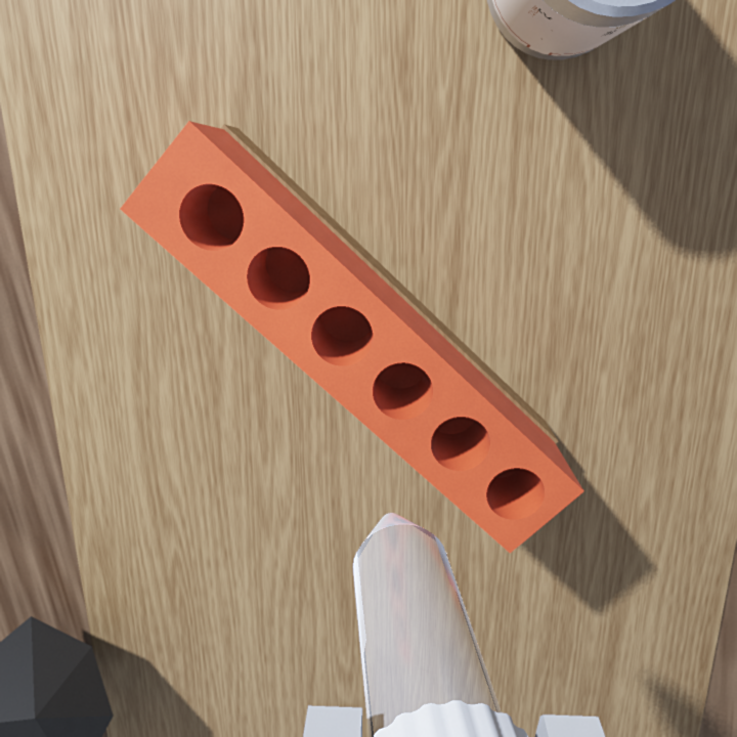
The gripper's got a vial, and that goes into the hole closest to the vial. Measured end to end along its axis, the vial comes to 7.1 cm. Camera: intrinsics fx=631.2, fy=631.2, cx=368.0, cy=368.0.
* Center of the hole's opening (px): [402, 391]
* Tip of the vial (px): [391, 522]
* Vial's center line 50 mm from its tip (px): [429, 700]
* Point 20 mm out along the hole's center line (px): [403, 413]
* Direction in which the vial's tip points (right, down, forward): [-0.08, -0.29, 0.96]
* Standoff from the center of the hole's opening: 73.6 mm
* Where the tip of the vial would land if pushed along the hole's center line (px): [390, 404]
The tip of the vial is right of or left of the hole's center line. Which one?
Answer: Left
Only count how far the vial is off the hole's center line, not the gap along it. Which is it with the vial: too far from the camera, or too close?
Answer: Too far from the camera, 4.4 mm.
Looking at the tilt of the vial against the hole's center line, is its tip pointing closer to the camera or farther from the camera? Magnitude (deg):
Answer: Farther, 1 degree
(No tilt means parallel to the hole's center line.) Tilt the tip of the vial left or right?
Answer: Right
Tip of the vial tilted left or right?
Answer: Left
